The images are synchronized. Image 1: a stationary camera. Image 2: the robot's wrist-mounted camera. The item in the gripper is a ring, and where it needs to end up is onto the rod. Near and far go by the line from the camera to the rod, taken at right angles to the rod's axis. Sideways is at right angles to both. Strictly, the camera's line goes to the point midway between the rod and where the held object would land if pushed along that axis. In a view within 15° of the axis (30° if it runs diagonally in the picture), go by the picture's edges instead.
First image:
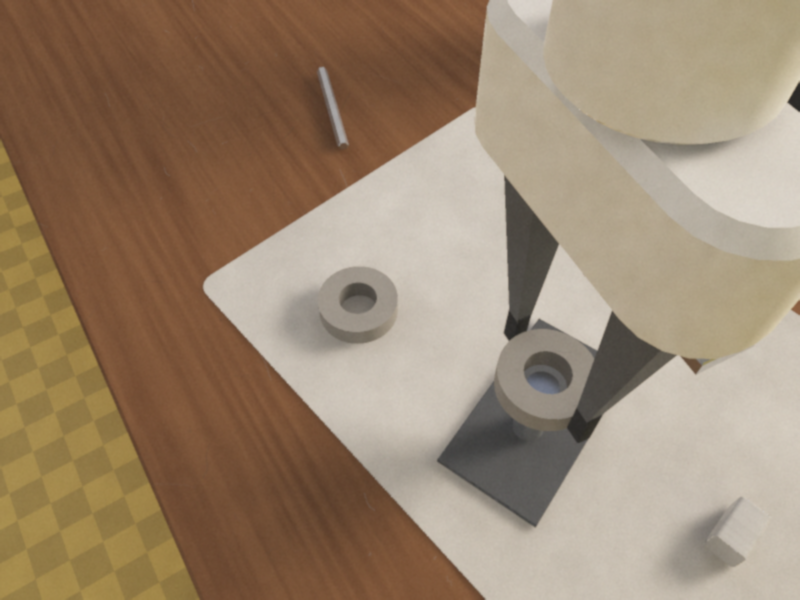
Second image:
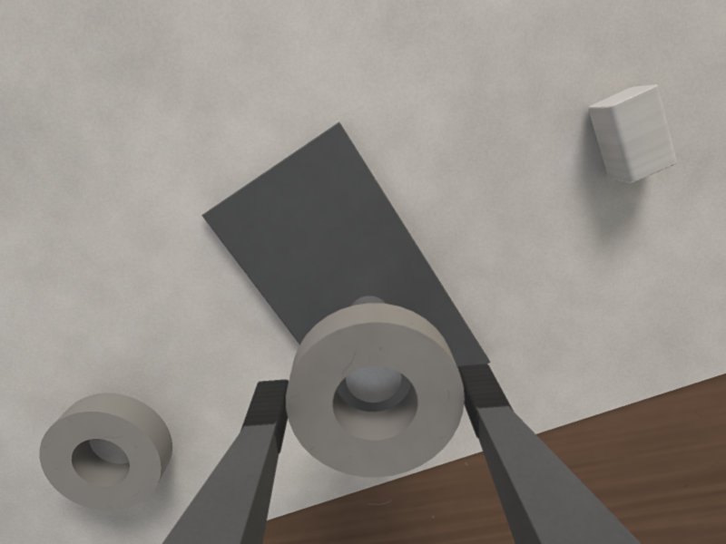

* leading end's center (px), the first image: (543, 385)
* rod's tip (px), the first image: (542, 386)
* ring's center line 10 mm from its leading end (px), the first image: (547, 375)
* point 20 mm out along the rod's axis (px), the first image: (551, 364)
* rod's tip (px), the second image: (373, 378)
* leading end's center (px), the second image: (373, 378)
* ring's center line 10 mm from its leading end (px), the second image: (374, 398)
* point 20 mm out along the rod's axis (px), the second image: (376, 421)
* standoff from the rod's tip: 0.3 mm
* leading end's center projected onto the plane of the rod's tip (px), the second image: (373, 377)
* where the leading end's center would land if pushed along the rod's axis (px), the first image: (543, 385)
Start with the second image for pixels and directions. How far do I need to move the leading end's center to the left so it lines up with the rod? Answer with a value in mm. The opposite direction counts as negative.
-0.1
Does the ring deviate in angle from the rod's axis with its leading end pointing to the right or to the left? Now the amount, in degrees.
left, 0.2 degrees
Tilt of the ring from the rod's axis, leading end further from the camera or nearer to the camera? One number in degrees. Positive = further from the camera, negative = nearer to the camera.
-0.2
